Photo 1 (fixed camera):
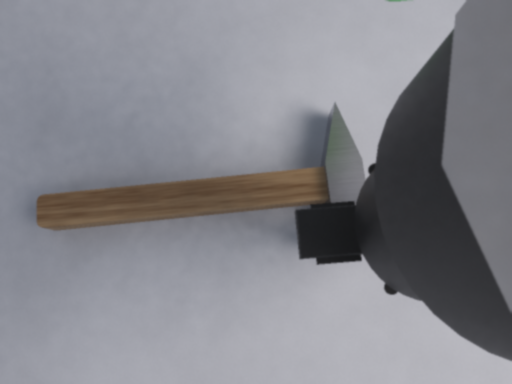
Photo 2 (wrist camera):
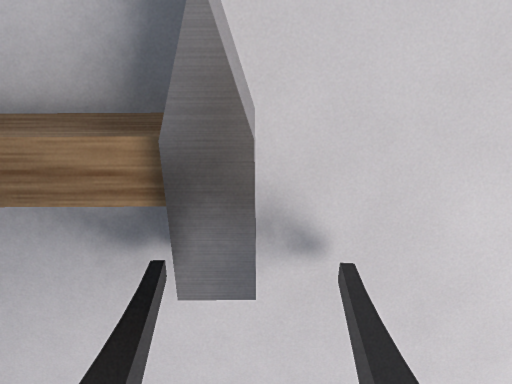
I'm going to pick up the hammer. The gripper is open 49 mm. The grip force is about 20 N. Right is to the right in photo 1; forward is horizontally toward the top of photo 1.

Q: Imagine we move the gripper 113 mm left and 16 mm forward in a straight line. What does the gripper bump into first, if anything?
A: The hammer
